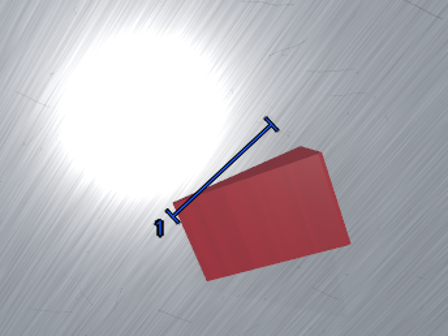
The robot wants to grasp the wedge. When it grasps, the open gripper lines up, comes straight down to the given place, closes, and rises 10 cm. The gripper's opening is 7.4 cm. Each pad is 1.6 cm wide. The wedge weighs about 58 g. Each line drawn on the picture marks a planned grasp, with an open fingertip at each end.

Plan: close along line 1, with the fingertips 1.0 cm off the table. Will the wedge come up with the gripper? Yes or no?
No
